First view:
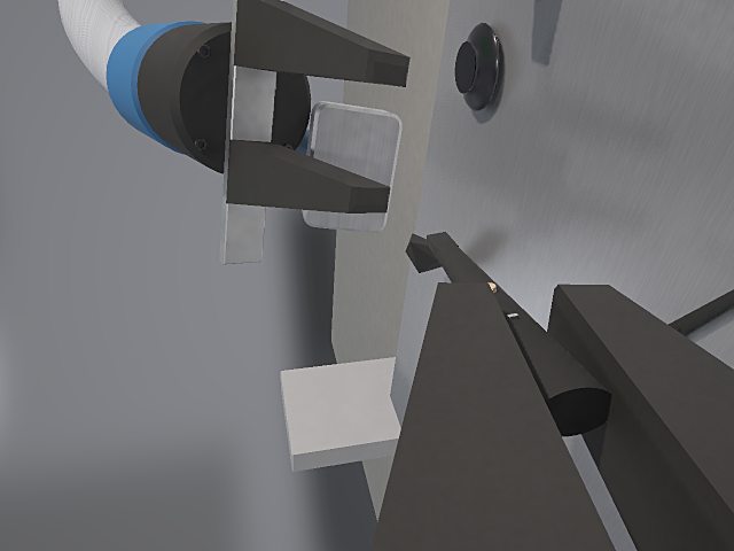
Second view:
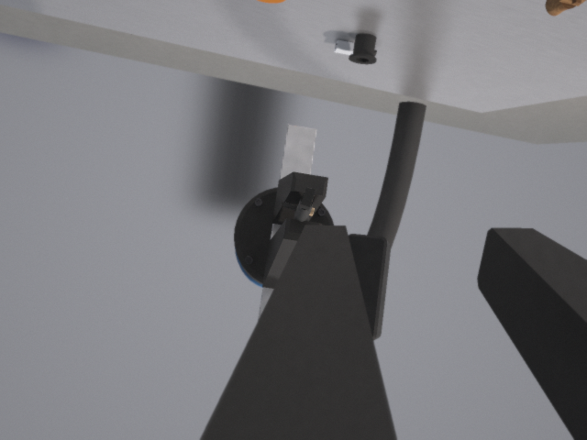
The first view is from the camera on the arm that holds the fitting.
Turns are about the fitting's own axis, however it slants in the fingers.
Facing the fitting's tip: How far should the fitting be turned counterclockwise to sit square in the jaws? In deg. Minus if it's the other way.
10
